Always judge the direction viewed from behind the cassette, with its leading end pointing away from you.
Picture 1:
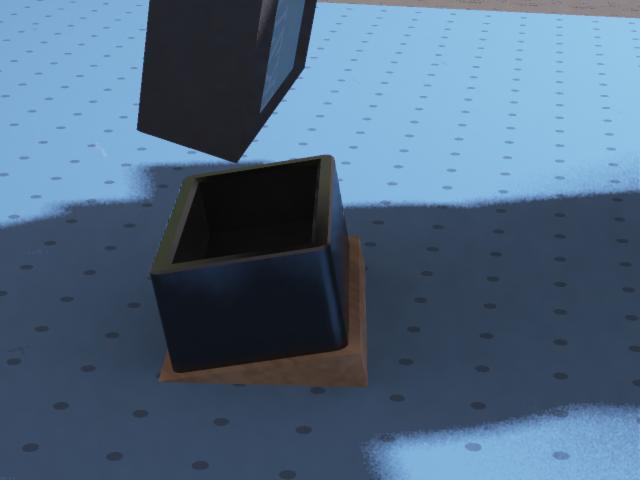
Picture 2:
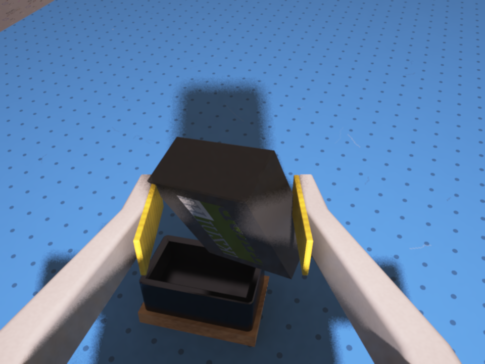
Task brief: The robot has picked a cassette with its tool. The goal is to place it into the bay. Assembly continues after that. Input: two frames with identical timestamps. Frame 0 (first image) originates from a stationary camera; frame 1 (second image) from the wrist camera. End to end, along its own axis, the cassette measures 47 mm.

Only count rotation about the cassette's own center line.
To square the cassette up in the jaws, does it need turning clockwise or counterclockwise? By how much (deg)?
27 degrees counterclockwise
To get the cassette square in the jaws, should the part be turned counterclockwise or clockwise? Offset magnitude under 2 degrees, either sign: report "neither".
Counterclockwise
